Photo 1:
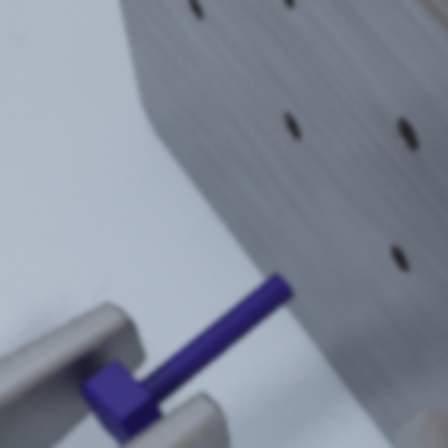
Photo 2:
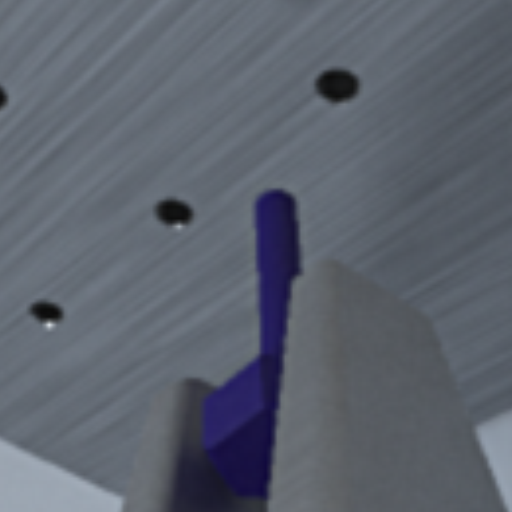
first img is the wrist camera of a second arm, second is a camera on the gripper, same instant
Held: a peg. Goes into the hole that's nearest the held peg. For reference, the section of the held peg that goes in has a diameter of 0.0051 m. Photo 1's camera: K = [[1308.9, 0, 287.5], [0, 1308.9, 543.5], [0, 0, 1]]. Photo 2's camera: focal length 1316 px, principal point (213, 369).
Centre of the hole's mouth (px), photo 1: (399, 259)
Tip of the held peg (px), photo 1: (284, 285)
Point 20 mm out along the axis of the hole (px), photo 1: (302, 315)
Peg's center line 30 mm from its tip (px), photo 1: (147, 395)
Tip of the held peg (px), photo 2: (275, 205)
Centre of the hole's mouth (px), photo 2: (337, 86)
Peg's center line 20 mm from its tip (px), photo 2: (283, 328)
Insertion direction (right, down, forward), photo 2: [0.11, -0.81, 0.57]
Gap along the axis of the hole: 20.8 mm
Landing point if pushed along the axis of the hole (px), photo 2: (289, 85)
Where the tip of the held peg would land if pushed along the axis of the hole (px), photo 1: (387, 227)
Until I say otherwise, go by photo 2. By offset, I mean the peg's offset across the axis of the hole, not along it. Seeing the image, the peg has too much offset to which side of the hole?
The left
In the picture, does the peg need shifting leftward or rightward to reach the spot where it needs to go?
It needs shifting rightward.
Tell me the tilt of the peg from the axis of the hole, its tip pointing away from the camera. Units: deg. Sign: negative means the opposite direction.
7
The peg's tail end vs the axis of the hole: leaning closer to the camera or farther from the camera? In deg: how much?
Closer, 7°
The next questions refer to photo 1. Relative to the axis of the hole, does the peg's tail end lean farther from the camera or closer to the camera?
Closer
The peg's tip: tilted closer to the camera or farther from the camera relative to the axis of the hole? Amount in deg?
Farther, 3°
